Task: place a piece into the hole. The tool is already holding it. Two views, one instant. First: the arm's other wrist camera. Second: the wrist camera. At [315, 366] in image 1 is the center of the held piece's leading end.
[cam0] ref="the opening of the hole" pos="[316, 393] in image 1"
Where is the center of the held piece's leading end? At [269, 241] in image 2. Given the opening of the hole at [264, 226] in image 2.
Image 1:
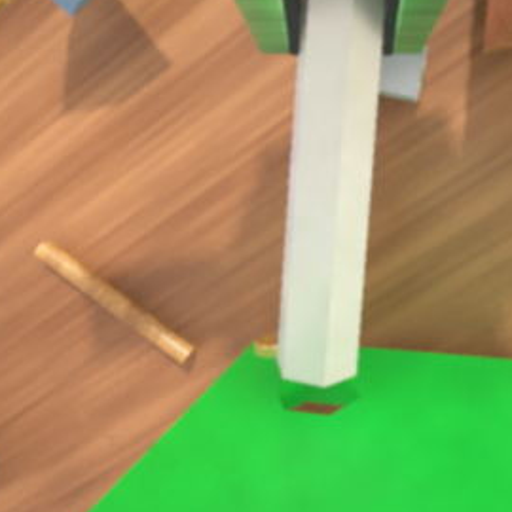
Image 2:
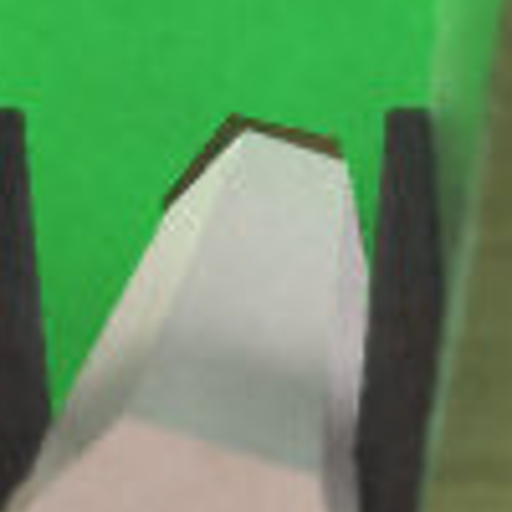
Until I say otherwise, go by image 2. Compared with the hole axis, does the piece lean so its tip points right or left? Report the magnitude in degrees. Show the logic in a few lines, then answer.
Tip at [269, 241]
50 mm back along its center line: [216, 441]
If it were straight, that would be at [299, 449]
The difference has a component of 83.1 px left
At about 22.3 px/mm, that's 83.1 / 22.3 = 3.7 mm
Its back end leans asin(3.7 / 50) = 4° that way, so its tip points right
=> 4° right
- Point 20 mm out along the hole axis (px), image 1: [316, 274]
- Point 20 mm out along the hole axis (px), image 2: [272, 286]
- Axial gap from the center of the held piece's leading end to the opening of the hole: 4.4 mm
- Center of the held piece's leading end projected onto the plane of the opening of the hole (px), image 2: [267, 229]
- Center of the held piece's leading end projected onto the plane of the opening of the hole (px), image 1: [315, 392]
